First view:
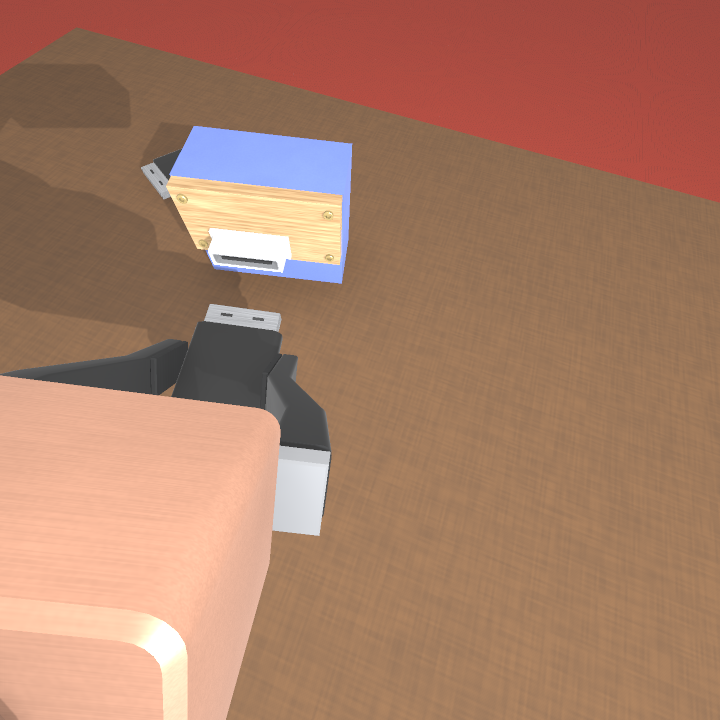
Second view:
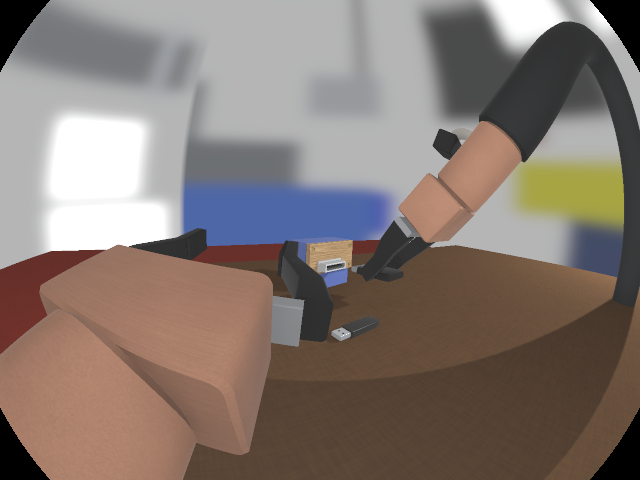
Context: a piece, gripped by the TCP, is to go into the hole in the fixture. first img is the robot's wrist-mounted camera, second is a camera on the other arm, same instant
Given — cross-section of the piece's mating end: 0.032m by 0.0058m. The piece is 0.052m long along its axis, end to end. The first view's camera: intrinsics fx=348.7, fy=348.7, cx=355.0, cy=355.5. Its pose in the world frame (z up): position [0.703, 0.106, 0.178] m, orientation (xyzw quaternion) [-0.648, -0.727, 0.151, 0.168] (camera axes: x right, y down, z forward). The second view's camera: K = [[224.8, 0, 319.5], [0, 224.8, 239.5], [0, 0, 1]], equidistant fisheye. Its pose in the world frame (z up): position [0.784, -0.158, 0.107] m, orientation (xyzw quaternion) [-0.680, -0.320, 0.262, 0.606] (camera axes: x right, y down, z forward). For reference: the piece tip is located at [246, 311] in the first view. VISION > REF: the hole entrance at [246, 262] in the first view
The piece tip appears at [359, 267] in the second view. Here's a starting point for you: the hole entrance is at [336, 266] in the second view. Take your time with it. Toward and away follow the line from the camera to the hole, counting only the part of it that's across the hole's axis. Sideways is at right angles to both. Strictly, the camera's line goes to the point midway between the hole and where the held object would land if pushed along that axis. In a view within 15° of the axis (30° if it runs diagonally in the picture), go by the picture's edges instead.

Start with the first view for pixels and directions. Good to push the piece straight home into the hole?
No. Roll the piece 2 degrees counterclockwise, as seen from its rear end. Move the piece 7 mm left and 7 mm to the far side. Then guide it straight in.
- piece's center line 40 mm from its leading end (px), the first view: [222, 393]
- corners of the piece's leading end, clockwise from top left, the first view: [209, 303], [280, 313], [281, 319], [213, 310]
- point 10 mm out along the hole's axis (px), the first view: [241, 277]
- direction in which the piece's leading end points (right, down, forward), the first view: [0.10, -0.89, 0.44]
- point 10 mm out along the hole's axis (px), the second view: [341, 268]
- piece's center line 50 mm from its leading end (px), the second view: [395, 276]
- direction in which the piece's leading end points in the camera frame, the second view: [-0.66, -0.12, 0.74]
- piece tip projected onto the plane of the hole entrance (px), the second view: [340, 262]
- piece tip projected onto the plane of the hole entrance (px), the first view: [261, 258]
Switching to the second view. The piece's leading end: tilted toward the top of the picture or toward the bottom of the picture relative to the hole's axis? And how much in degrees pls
0 degrees
